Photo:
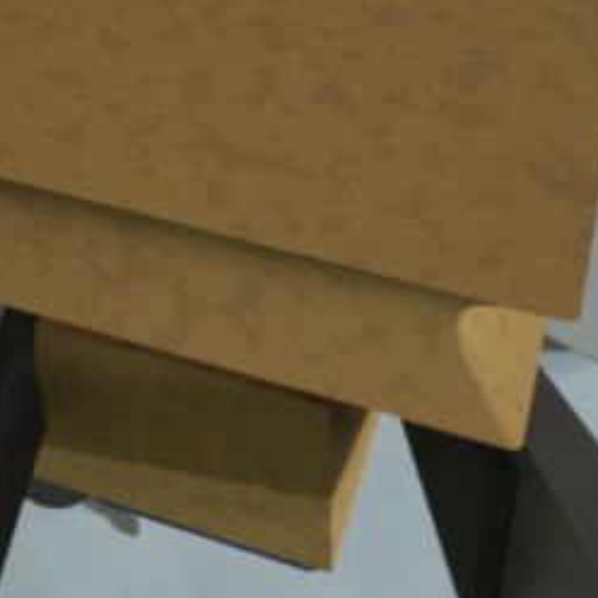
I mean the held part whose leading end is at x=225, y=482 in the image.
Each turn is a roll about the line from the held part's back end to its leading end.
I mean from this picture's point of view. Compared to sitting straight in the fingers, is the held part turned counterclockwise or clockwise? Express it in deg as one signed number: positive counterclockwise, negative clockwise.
-20
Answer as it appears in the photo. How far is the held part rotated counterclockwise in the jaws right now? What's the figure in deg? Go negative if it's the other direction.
-20
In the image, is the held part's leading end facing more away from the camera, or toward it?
Away
